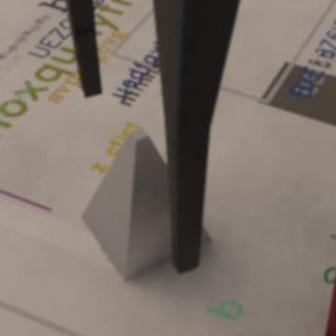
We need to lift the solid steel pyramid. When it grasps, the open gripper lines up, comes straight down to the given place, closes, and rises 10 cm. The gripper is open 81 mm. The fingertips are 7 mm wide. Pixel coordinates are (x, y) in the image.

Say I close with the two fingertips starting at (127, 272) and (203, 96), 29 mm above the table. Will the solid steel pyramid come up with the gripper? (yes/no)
no
